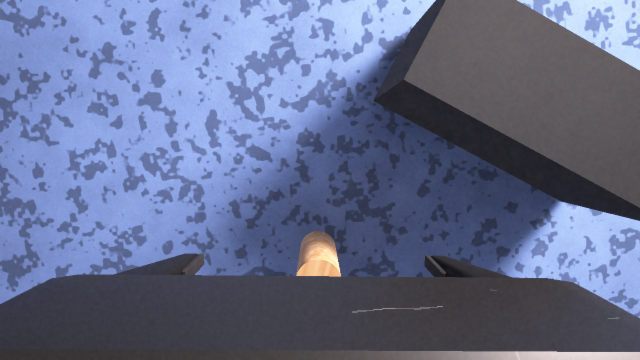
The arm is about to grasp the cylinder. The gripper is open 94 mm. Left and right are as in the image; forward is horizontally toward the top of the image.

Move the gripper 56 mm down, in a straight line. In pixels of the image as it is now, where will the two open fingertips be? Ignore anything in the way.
(234, 226) and (395, 228)

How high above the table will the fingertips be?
19 mm

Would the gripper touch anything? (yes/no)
no

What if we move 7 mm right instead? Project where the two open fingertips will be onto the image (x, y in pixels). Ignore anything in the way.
(221, 258) and (440, 260)

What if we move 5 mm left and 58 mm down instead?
(227, 226) and (385, 227)
